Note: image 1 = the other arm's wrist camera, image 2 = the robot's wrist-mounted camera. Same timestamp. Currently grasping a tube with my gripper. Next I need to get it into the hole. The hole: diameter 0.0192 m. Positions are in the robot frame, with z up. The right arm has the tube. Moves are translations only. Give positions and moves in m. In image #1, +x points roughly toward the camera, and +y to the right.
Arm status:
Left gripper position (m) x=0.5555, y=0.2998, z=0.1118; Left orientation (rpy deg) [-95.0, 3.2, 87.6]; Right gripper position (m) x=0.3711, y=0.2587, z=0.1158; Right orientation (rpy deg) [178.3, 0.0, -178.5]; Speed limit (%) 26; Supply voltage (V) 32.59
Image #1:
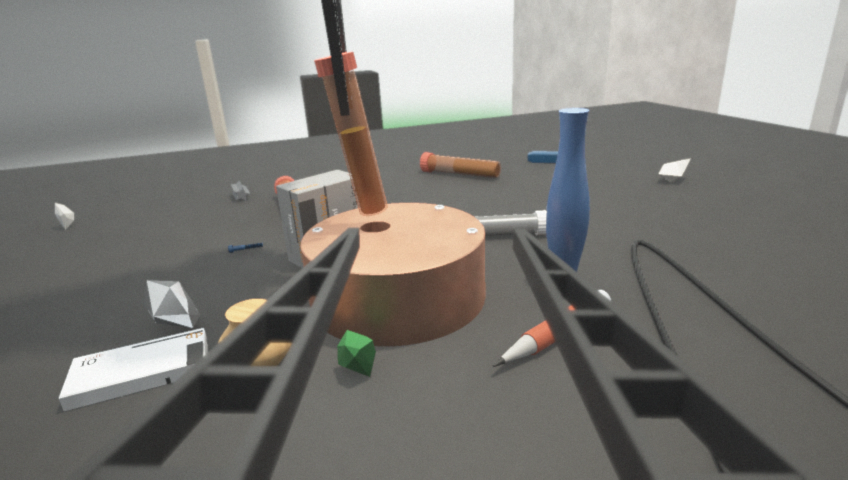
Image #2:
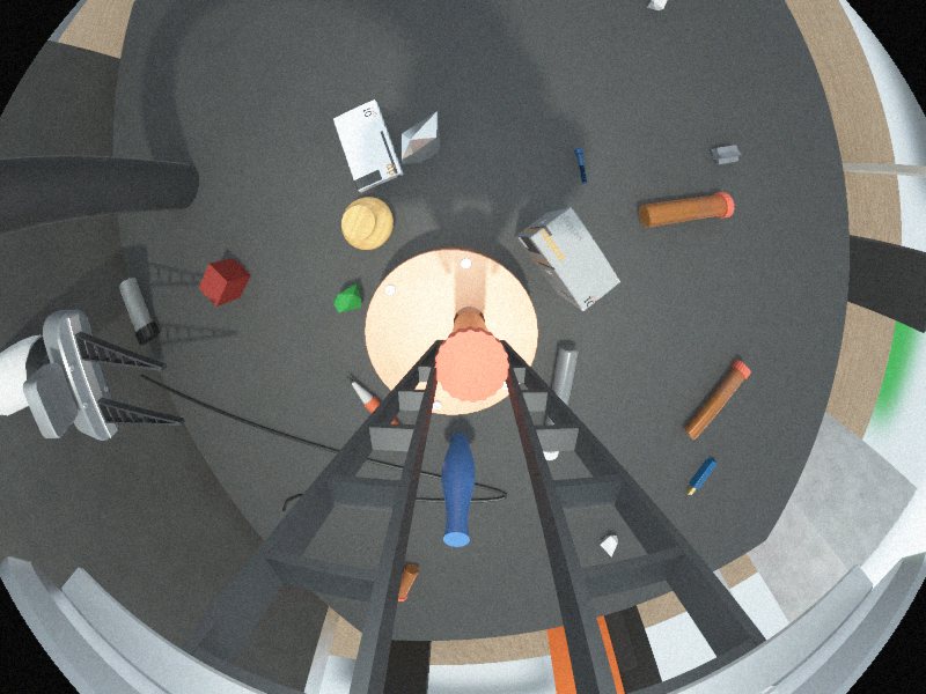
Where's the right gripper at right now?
x=0.3711, y=0.2587, z=0.1158
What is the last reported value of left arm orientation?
[-95.0, 3.2, 87.6]
